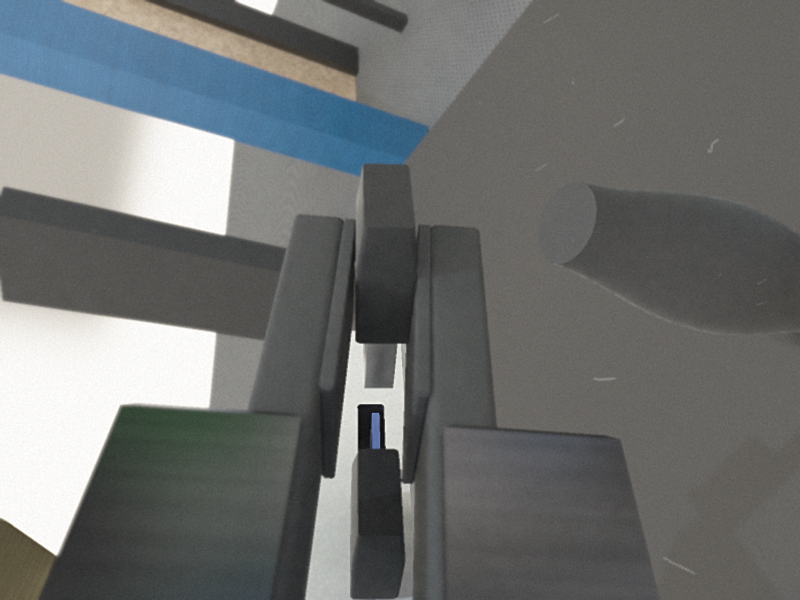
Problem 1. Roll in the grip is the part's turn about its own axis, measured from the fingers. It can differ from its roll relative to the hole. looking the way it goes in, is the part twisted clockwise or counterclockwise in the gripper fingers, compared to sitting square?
counterclockwise

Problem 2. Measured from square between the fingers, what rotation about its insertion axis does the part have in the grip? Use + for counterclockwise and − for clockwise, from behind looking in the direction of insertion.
4.7°
